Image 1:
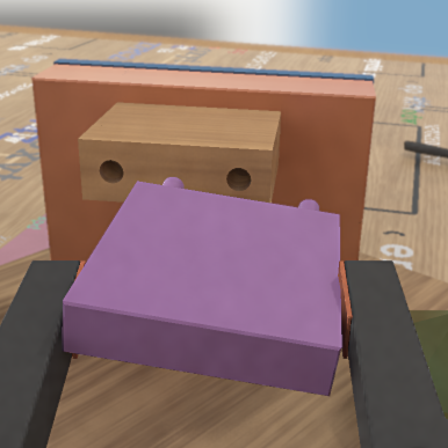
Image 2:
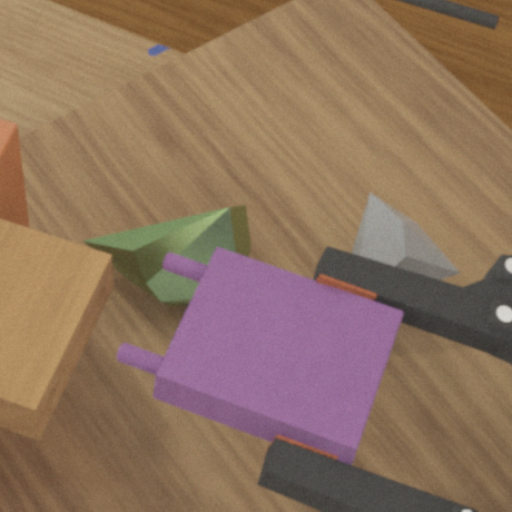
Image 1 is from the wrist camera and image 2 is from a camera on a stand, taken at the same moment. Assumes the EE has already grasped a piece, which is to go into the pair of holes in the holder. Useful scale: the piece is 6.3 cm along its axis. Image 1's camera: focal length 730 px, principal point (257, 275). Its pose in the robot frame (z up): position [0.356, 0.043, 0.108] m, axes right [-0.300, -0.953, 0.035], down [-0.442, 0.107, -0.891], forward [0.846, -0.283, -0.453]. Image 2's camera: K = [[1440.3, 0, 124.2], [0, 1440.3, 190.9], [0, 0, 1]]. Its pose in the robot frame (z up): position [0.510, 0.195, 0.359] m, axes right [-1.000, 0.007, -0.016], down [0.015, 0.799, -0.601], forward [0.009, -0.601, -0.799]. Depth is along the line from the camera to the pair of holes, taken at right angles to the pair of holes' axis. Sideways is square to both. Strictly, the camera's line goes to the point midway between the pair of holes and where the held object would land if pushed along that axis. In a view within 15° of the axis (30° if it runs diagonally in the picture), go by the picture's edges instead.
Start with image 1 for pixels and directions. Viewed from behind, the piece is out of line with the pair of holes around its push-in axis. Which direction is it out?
Clockwise

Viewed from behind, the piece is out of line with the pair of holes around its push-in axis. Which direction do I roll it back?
Counterclockwise

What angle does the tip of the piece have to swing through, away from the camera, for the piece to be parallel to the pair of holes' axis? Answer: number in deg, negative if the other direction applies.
2

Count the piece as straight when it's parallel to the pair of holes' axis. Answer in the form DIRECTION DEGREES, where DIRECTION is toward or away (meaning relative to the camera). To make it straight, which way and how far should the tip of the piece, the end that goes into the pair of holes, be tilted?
away 2

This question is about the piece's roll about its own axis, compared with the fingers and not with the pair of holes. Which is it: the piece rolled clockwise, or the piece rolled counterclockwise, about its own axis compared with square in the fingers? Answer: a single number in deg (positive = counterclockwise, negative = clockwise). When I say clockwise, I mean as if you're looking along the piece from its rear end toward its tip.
-8
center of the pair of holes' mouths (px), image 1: (174, 175)
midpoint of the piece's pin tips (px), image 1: (241, 196)
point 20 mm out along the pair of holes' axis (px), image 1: (158, 204)
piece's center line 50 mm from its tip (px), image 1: (209, 309)
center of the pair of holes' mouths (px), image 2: (76, 346)
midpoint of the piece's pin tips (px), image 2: (142, 304)
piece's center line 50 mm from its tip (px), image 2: (329, 371)
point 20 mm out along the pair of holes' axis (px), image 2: (150, 371)
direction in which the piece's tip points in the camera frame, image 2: [-0.93, -0.32, 0.20]
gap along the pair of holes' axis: 10.9 mm
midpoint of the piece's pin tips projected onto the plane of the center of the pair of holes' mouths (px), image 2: (103, 291)
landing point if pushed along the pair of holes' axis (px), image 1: (246, 181)
